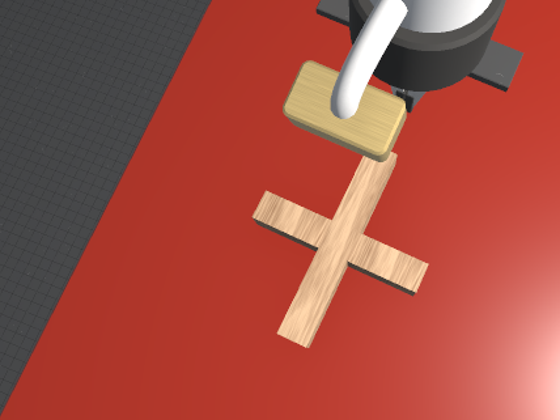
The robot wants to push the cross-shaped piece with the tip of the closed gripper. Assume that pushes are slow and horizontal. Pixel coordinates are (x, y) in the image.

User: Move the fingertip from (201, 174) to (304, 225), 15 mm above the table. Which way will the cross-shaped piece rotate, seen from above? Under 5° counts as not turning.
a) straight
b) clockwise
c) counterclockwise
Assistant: a
